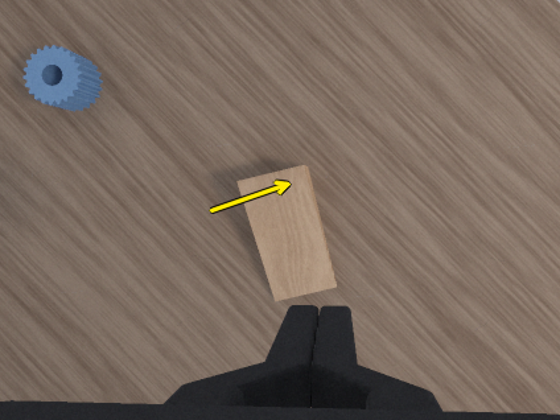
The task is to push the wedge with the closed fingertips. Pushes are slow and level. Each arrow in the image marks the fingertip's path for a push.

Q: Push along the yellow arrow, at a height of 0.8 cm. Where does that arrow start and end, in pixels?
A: From (211, 210) to (287, 184)

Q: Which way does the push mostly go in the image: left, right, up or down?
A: right

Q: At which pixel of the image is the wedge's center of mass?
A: (286, 219)

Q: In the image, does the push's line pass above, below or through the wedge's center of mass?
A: Above it

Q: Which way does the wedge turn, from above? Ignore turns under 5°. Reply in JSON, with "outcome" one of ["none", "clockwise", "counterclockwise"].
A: {"outcome": "clockwise"}
